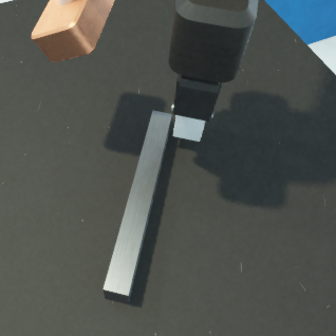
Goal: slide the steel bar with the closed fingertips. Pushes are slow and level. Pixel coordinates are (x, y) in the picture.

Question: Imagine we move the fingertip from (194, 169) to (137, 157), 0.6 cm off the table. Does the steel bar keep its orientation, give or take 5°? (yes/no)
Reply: no
